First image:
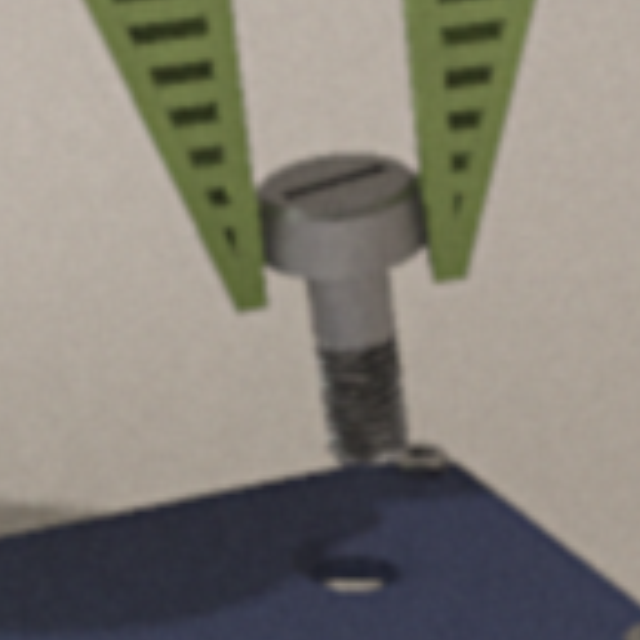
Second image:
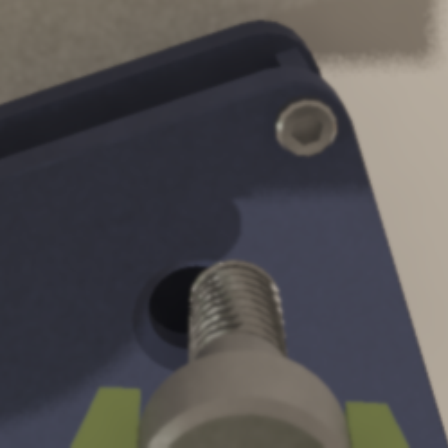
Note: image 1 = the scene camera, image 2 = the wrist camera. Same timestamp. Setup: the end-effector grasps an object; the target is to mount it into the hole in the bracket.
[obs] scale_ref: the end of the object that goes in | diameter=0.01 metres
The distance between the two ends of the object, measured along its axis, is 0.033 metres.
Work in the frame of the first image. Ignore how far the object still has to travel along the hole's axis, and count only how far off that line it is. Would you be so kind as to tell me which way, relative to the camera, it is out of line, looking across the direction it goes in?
Away from the camera
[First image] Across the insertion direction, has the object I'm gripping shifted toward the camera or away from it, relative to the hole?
It has shifted away from the camera.
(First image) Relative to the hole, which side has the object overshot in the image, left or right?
Right
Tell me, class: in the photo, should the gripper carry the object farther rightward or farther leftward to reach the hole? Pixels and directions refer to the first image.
It should carry it farther leftward.
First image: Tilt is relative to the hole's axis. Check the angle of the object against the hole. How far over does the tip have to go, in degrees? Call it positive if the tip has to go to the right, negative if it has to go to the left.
-7°
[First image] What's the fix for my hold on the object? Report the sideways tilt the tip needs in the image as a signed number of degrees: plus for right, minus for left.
-7°
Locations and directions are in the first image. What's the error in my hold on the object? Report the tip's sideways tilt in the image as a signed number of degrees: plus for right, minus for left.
7°
